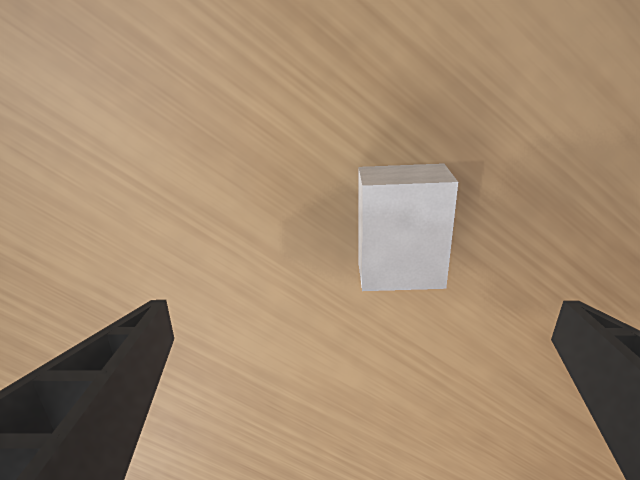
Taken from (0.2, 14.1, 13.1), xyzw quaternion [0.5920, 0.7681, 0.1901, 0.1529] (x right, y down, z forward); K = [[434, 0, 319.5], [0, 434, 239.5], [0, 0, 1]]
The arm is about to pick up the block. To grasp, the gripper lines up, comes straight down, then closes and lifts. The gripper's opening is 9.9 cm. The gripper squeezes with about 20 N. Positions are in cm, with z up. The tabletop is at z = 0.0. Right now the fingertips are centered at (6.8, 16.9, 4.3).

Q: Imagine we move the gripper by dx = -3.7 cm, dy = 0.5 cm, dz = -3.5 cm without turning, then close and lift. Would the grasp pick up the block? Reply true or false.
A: false

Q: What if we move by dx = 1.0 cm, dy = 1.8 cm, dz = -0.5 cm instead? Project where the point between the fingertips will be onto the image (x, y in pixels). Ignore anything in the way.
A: (410, 350)
